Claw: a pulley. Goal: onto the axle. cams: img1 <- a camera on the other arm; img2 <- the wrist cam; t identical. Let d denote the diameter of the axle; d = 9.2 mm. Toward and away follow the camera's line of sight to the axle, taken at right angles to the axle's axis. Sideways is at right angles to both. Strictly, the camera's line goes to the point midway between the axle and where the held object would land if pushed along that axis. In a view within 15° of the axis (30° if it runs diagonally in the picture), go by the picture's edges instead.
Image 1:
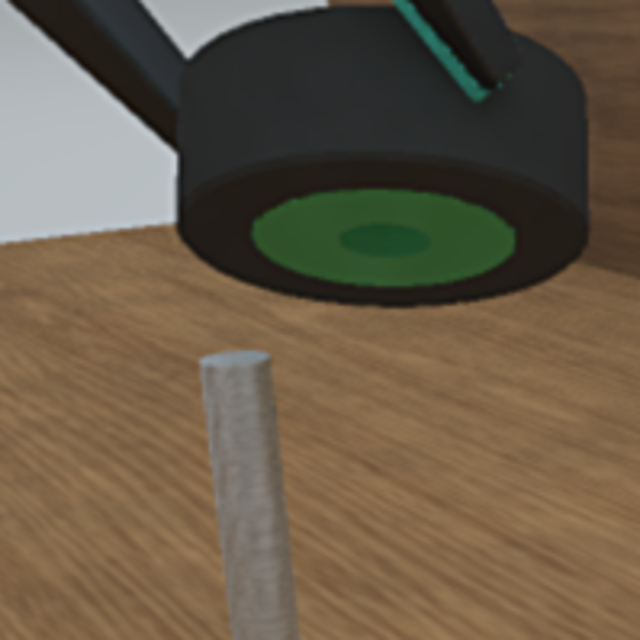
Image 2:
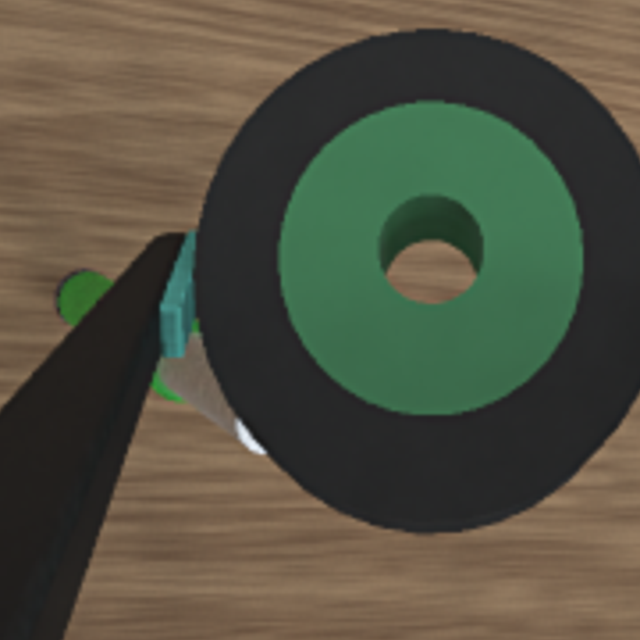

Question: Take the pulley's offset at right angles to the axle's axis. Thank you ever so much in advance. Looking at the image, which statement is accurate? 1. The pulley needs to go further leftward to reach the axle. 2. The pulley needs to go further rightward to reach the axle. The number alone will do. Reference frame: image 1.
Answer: 1

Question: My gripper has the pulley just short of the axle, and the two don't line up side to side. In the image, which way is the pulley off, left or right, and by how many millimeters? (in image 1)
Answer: Right, 20 mm

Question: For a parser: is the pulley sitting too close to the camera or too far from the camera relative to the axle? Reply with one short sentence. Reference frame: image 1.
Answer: It is too close to the camera.

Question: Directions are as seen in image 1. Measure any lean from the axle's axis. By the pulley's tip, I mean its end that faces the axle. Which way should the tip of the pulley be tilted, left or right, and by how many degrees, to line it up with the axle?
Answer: Right, 6 degrees

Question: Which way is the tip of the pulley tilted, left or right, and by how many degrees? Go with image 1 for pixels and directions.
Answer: Left, 6 degrees

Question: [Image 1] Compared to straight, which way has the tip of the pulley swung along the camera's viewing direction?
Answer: Toward the camera
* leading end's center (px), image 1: (385, 241)
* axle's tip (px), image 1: (234, 358)
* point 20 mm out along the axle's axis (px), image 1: (217, 204)
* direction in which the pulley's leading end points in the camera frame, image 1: [0.03, 0.97, -0.22]
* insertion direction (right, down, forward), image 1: [0.04, 0.95, 0.30]
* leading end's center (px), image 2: (431, 289)
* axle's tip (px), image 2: (271, 413)
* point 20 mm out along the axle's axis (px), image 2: (325, 447)
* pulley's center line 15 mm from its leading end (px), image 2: (431, 257)
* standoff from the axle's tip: 15 mm
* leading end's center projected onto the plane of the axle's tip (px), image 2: (384, 279)
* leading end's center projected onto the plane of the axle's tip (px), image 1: (395, 356)
